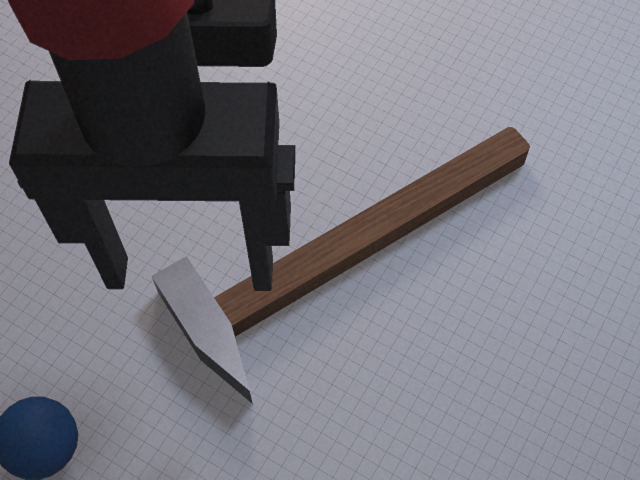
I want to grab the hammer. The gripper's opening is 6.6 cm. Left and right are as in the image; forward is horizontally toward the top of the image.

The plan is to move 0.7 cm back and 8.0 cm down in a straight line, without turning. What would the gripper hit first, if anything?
Nothing
